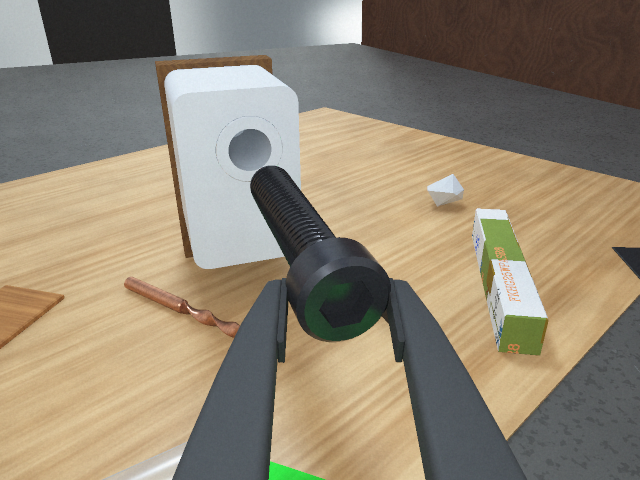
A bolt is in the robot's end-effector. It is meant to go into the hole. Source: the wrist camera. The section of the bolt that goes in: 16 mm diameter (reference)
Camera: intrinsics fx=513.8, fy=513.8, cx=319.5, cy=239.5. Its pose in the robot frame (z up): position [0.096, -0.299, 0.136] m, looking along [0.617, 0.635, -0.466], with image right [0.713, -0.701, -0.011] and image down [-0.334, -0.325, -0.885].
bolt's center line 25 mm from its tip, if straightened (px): (286, 210)
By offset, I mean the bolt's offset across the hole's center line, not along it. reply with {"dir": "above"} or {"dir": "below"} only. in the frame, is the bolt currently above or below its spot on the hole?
{"dir": "below"}
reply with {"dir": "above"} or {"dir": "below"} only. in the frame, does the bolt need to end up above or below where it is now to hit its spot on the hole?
{"dir": "above"}
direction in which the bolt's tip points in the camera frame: [-0.31, -0.44, 0.84]
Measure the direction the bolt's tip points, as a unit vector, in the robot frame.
[0.45, 0.89, 0.01]
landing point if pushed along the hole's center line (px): (260, 169)
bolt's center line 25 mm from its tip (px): (286, 210)
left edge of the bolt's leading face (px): (251, 186)
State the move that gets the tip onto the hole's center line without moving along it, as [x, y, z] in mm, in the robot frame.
[-3.0, 1.5, 8.4]
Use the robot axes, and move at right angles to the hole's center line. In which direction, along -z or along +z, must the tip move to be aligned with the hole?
+z
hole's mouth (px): (250, 150)
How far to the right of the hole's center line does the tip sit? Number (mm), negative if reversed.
+3.5
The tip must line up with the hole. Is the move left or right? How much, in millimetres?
3.5 mm left
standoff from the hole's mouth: 17.7 mm
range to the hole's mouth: 20.9 cm
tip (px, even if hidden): (269, 184)
